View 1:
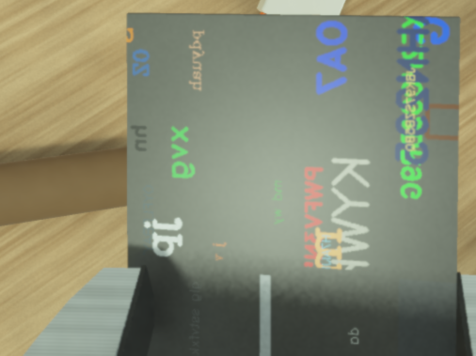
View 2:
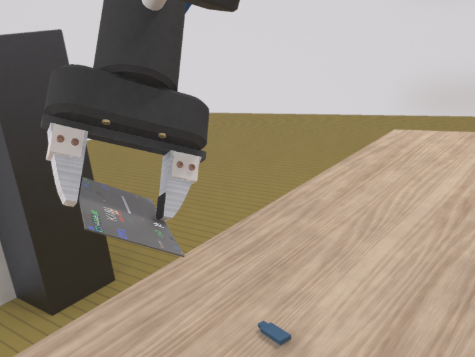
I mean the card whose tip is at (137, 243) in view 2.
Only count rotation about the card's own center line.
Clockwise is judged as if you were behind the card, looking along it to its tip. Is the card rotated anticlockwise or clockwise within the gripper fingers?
Anticlockwise

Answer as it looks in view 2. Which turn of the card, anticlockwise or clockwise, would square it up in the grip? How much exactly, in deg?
Anticlockwise, 8°

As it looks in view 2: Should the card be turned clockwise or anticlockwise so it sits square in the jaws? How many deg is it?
Anticlockwise, 8°

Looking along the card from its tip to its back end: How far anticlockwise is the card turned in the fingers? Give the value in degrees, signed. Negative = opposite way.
-8
